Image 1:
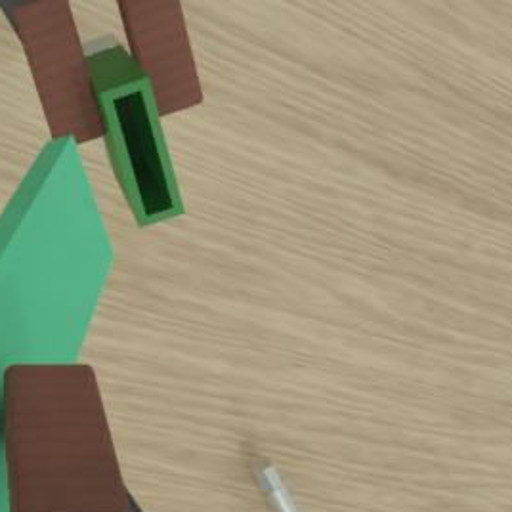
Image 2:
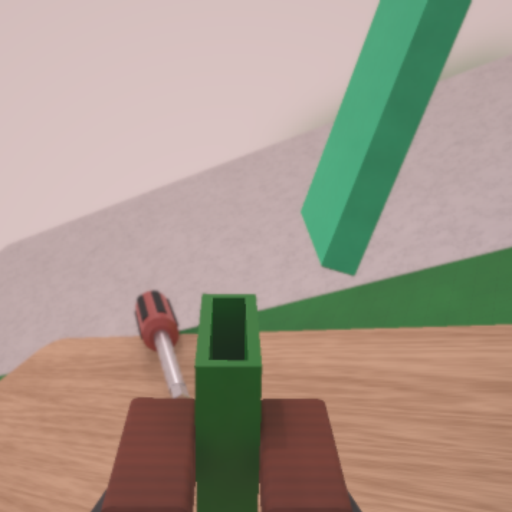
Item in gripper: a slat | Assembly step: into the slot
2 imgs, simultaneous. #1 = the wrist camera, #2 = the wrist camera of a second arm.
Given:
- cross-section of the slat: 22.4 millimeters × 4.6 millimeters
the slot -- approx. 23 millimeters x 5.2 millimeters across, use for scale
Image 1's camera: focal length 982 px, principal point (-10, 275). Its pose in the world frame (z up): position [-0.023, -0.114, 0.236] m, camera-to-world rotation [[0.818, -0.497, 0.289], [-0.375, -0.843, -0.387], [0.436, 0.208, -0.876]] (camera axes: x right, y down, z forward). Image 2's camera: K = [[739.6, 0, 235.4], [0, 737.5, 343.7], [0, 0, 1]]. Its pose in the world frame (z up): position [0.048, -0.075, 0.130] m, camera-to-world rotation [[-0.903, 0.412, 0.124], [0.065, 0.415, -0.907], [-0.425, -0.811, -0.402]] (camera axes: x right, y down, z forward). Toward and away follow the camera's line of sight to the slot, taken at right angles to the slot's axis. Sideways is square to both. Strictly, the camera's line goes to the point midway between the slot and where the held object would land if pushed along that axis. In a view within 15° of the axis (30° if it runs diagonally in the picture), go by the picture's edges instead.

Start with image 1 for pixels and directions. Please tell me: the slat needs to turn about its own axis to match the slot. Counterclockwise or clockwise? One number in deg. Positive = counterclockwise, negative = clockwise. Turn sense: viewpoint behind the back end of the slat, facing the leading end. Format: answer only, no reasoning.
-2

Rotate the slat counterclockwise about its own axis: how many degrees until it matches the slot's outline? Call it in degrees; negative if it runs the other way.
-2

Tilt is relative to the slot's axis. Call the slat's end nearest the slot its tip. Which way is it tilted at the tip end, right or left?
right

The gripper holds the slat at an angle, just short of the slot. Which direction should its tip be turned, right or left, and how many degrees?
Left, 17 degrees
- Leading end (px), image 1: (81, 198)
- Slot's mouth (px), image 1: (143, 155)
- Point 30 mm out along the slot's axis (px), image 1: (179, 213)
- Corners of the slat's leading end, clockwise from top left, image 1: (46, 141), (72, 134), (114, 254), (89, 260)
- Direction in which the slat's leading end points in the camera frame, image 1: [0.26, -0.45, 0.86]
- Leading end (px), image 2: (324, 242)
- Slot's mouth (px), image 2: (228, 326)
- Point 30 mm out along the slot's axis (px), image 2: (230, 112)
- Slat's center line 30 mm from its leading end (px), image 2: (414, 16)
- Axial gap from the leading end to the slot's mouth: 13.0 mm
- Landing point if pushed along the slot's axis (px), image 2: (319, 328)
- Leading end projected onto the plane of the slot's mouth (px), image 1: (72, 174)
